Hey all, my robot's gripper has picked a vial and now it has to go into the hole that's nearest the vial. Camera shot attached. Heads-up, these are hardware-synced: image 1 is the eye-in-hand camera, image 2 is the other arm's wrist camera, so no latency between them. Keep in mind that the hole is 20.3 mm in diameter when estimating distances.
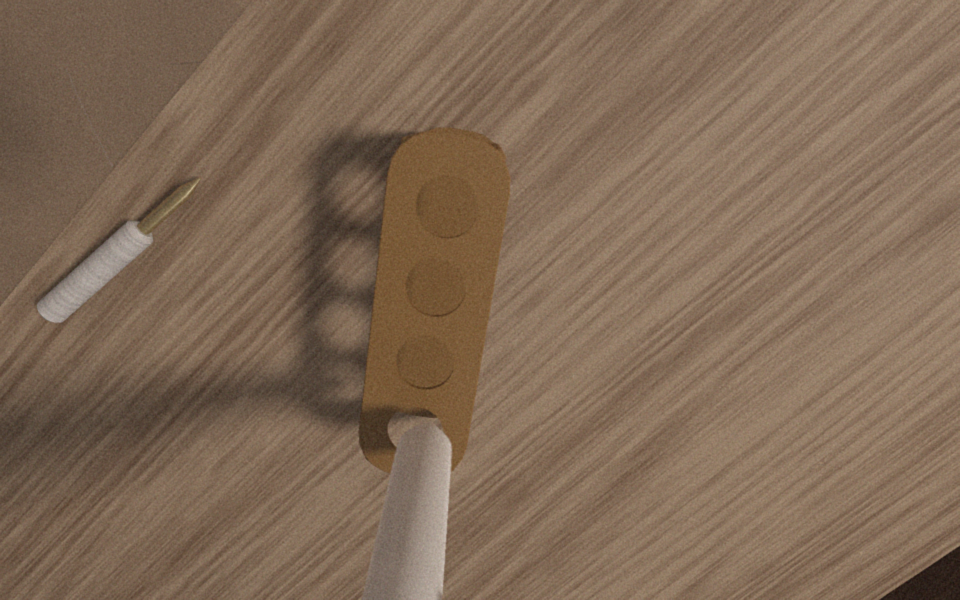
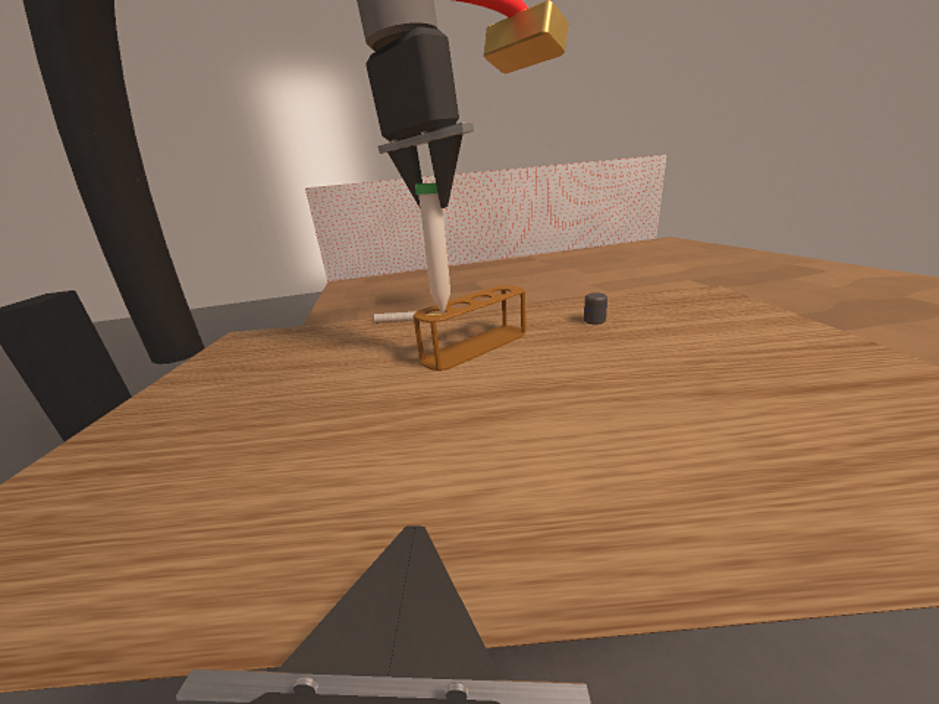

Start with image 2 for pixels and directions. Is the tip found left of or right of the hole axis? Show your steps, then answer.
Tip at (442, 310), hole at (436, 312)
Gap along the axis ≈ 1.6 mm
Pushed straight in, it lands at (442, 312)
Its miss has a component of 6.4 px right
Scale that way ≈ 1.1 px/mm
Offset = 6.4 / 1.1 = 5.8 mm
Answer: Right
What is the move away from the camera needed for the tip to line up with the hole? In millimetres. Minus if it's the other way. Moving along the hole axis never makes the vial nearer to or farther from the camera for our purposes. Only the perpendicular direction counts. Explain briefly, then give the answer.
Image 2: tip at (442, 310), hole at (436, 312)
Image 1: tip at (427, 426), hole at (415, 432)
Let g be the gap along the axis, d the offset away from image 2's camera, and s the offset to the right in image 2
s ≈ 5.8 mm
In image 2 it looks 1.1 mm out along the axis: 0.95 g + 0.31 d = 1.1
In image 1 it looks 4.0 mm across the axis (right is positive): -0.87 d + 0.5 s = 4.0
Solving: g = 1.6 mm, d = -1.3 mm
Answer: 1.3
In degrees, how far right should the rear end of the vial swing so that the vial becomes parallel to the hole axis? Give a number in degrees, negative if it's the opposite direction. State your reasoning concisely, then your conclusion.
Tip at (442, 310)
50 mm back along its center line: (436, 254)
If it were straight, that would be at (436, 254)
The difference has a component of 0.5 px right
At about 1.18 px/mm, that's 0.5 / 1.18 = 0.4 mm
Its rear end leans asin(0.4 / 50) = 0° that way
Answer: 0
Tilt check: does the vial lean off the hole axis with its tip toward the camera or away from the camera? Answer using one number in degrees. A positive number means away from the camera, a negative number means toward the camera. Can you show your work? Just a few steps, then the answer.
If it were straight, the vial would be seen about 72° from end-on
It's seen about 71° from end-on
Its rear end leans 72 - 71 = 1° toward the camera, so its tip points away from the camera
Answer: 1
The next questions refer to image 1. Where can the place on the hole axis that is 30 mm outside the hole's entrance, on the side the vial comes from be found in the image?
(404, 480)
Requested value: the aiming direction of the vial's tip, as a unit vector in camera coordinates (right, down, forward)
[-0.01, -0.29, 0.96]
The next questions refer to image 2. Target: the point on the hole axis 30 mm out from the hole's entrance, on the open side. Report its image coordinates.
(432, 280)
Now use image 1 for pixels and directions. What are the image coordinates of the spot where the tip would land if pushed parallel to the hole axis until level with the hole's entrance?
(428, 423)
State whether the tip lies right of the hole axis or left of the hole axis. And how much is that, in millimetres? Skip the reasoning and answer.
Right, 4.0 mm
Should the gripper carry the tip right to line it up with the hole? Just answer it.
No
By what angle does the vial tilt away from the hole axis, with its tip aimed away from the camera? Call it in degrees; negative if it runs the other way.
0
